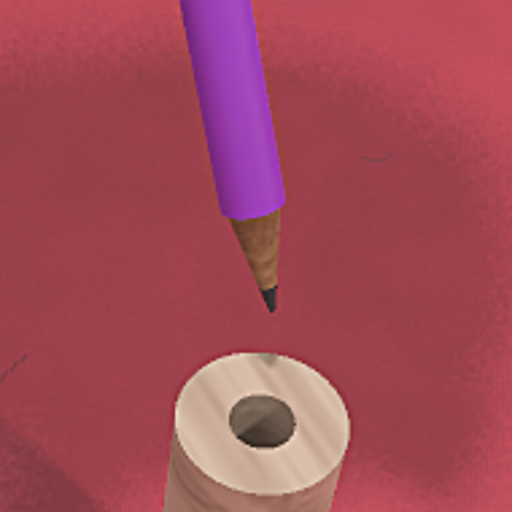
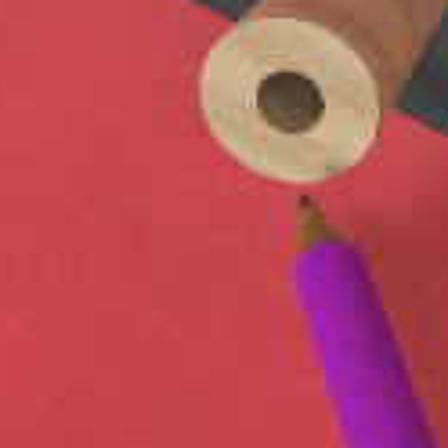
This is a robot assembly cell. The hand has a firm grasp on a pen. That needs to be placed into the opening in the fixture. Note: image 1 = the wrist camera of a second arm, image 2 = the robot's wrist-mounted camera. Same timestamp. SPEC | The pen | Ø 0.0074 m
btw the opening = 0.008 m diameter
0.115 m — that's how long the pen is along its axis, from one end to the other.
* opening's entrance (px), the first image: (262, 421)
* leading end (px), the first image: (272, 310)
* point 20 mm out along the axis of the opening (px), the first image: (283, 313)
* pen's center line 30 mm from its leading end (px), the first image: (227, 66)
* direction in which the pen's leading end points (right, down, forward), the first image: [0.19, 0.85, 0.49]
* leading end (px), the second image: (302, 195)
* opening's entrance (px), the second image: (290, 102)
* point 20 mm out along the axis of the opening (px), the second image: (236, 173)
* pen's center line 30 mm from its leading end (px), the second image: (366, 375)
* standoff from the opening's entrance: 11.5 mm
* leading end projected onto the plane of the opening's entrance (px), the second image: (328, 154)
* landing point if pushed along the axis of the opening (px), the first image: (261, 370)

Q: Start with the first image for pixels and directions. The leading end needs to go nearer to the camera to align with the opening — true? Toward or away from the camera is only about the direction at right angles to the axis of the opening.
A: yes

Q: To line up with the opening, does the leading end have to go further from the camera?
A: no

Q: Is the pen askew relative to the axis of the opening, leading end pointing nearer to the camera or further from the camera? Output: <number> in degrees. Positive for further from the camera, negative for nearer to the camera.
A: -20

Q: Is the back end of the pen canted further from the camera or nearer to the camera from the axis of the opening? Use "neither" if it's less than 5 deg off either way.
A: further

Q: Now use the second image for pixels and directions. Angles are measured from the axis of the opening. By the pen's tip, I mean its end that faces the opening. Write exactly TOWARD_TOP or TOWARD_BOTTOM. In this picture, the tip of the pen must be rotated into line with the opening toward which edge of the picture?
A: TOWARD_BOTTOM

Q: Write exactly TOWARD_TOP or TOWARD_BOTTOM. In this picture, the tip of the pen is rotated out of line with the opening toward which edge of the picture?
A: TOWARD_TOP
